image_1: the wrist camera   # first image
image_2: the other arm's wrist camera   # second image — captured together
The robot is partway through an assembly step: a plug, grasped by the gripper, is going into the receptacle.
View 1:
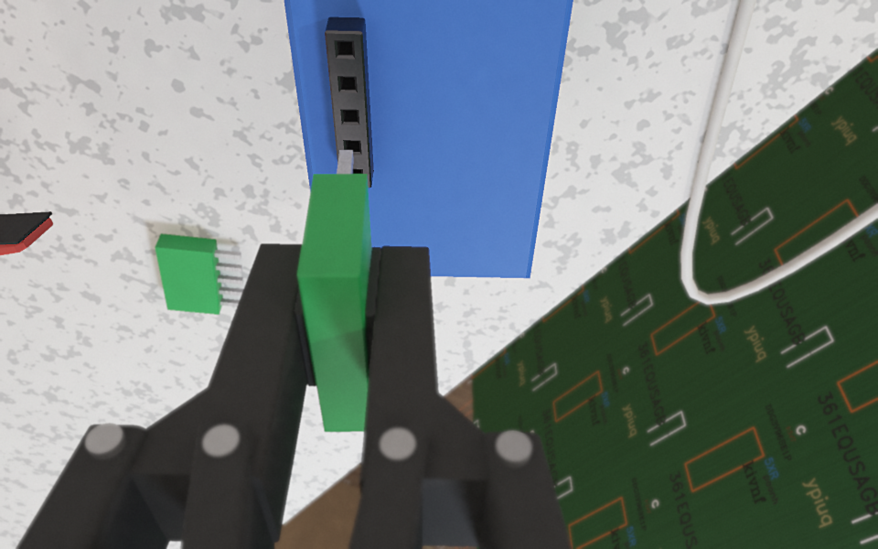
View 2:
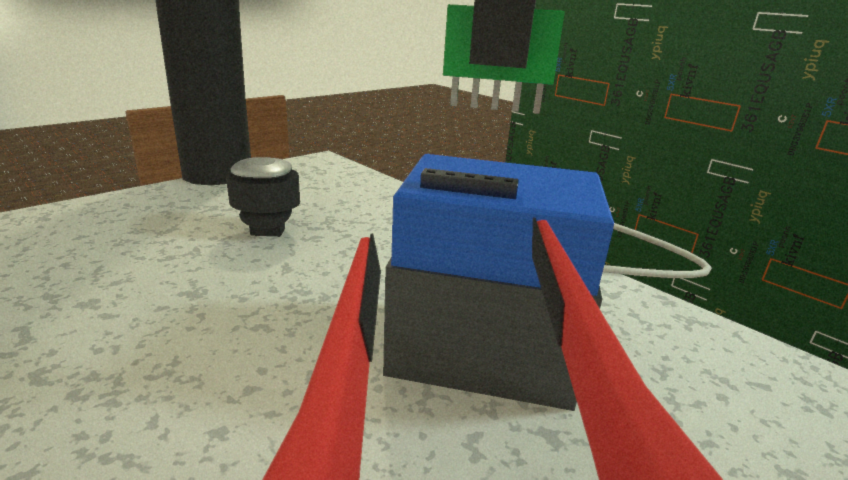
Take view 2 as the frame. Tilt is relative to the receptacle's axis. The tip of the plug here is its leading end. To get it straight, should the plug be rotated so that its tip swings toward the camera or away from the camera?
Away from the camera
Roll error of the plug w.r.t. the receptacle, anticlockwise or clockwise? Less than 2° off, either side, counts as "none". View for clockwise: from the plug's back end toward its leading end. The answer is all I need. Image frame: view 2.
none
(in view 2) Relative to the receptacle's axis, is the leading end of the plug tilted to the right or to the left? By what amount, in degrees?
right, 0.1°
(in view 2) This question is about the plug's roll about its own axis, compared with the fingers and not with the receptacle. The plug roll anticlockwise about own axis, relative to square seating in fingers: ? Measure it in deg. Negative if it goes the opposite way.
0.0
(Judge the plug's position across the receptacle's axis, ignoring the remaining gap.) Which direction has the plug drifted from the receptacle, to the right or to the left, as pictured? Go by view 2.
It has drifted to the right.
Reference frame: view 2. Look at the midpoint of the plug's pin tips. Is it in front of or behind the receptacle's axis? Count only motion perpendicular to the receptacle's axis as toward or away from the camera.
behind
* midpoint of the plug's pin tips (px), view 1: [352, 221]
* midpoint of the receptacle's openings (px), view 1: [350, 117]
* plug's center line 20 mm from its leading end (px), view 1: [345, 294]
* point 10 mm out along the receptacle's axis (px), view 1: [345, 143]
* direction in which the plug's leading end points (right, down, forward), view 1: [-0.03, -0.71, 0.71]
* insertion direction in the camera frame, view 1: [0.01, -0.71, 0.71]
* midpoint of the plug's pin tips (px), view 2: [494, 109]
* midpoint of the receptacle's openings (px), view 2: [469, 175]
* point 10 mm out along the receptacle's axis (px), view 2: [472, 152]
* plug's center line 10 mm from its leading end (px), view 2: [497, 82]
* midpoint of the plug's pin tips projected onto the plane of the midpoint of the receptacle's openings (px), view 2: [486, 175]
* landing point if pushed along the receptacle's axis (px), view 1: [363, 143]
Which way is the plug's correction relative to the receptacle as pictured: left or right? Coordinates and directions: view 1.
Left
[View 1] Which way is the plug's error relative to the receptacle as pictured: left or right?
Right
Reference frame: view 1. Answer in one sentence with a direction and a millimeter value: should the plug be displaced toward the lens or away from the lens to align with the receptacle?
It should be displaced 6.1 mm toward the lens.
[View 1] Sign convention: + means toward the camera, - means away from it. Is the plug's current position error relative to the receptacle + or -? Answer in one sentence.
The error is -.
